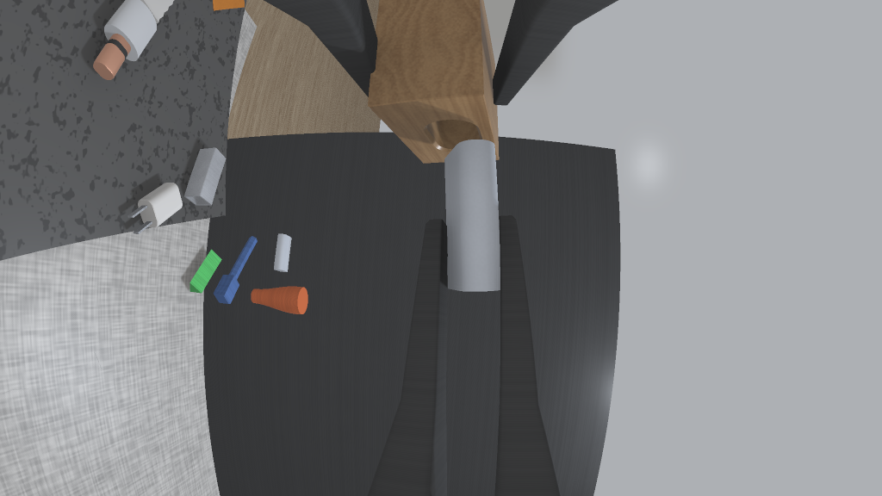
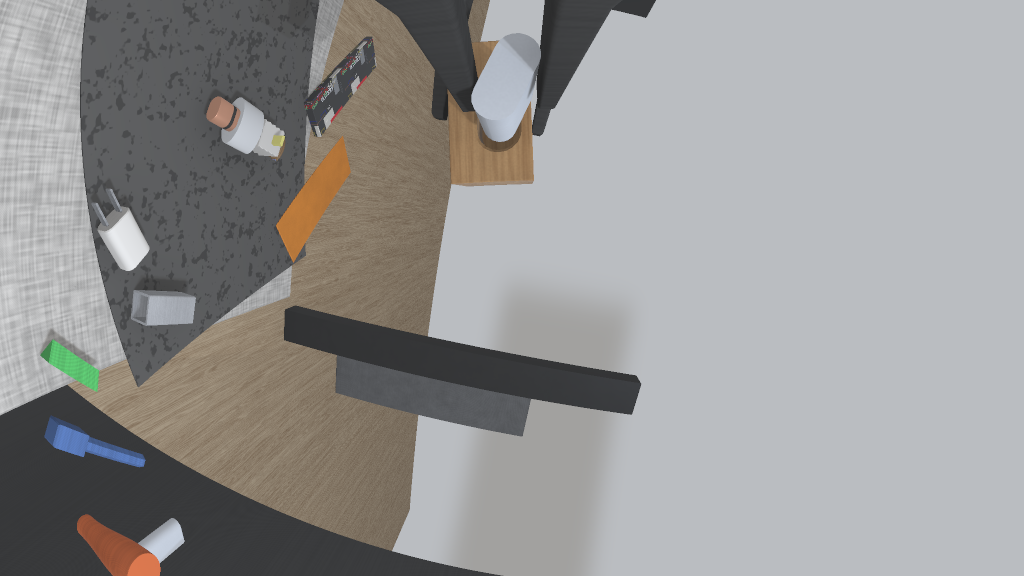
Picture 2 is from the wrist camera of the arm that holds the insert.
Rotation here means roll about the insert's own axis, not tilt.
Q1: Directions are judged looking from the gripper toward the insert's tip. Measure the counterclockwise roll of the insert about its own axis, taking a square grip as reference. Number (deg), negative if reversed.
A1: -27.0
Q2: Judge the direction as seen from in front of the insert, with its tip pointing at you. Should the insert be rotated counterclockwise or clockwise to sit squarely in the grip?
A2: Clockwise
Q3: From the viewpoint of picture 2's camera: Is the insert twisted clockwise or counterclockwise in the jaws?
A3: Clockwise
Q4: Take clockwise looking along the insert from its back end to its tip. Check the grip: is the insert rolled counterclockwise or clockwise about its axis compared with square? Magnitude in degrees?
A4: 27.0° clockwise
